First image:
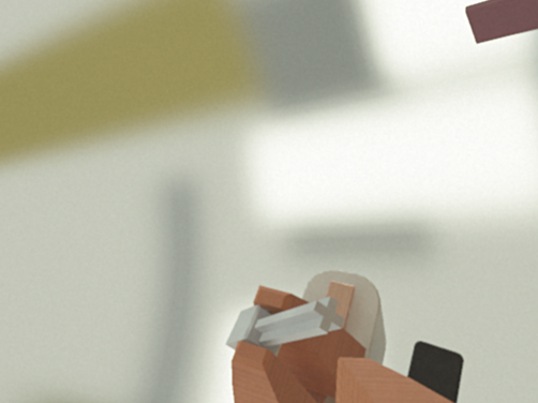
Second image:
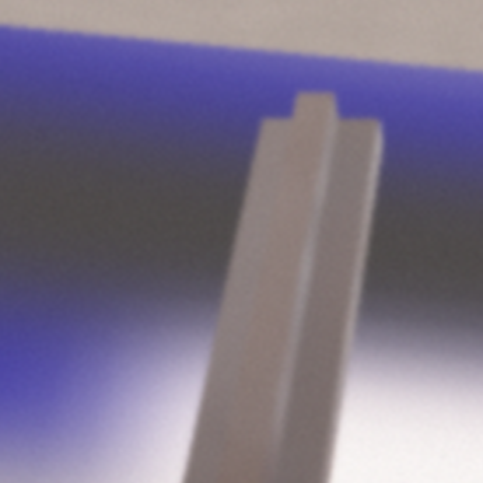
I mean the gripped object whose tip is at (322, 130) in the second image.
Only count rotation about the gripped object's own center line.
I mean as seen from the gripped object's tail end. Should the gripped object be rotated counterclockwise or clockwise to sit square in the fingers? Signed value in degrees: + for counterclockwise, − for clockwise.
-4.1

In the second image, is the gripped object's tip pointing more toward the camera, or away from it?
away
